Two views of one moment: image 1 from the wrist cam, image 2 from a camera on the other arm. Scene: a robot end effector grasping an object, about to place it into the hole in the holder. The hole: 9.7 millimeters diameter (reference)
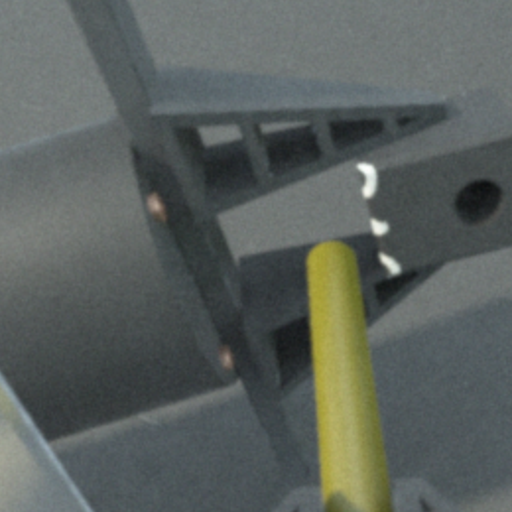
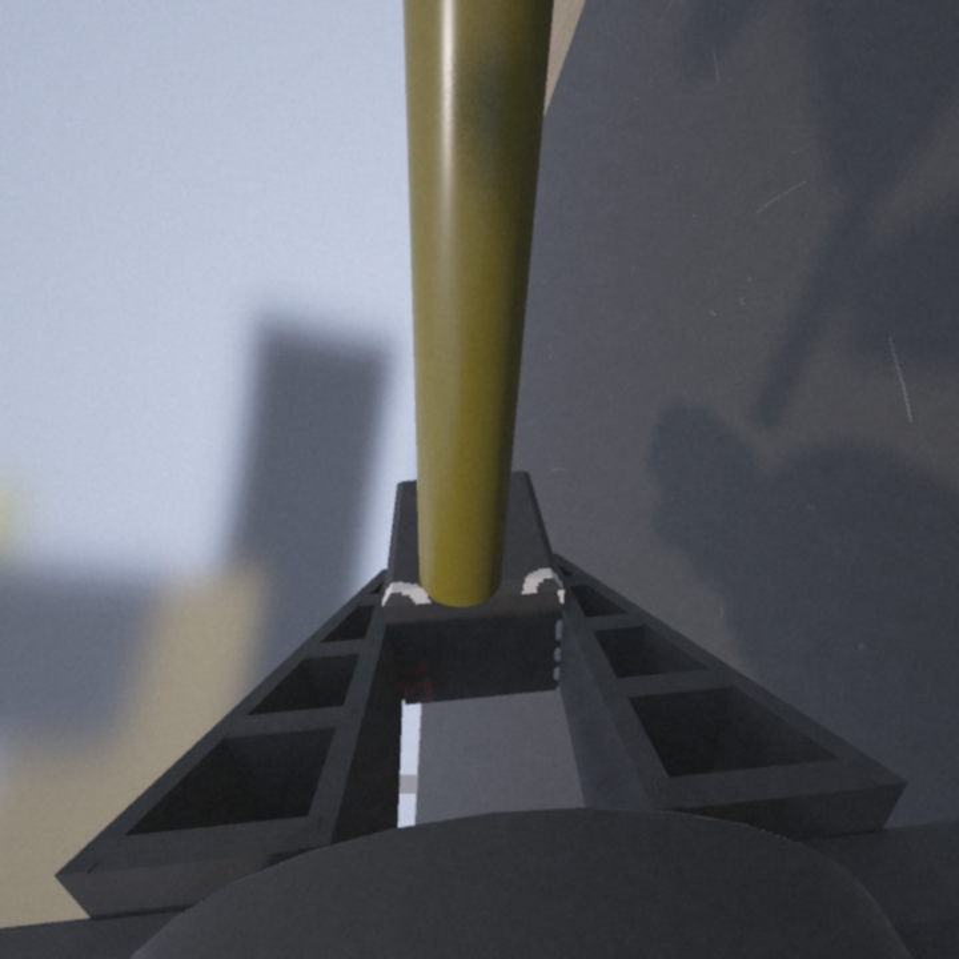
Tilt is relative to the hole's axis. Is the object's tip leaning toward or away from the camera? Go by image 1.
It's leaning toward the camera.

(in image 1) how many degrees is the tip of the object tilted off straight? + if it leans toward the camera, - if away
+6°

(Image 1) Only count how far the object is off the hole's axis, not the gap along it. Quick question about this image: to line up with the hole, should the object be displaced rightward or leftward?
It should be displaced rightward.
